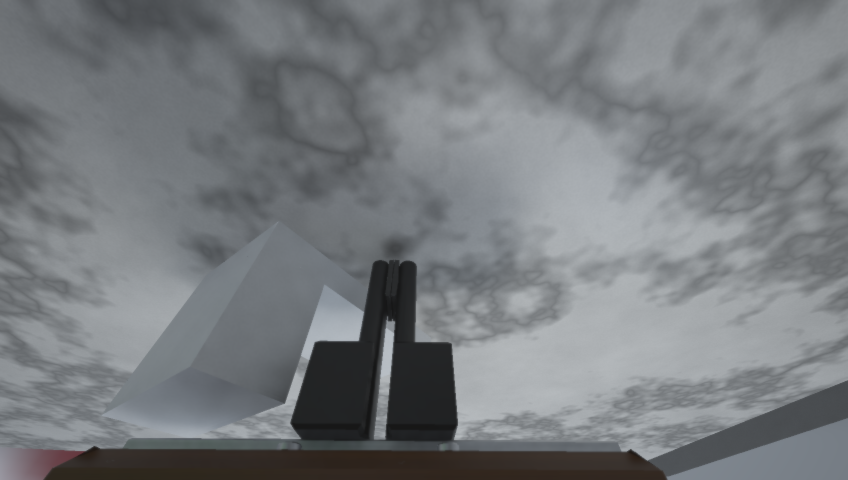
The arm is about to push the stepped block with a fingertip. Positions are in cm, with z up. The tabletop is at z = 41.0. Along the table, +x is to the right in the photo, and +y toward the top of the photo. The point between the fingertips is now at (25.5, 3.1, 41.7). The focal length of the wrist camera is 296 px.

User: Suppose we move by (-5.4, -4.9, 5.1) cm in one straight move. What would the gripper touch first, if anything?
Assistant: The stepped block

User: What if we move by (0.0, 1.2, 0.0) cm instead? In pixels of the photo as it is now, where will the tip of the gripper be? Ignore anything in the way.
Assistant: (393, 253)
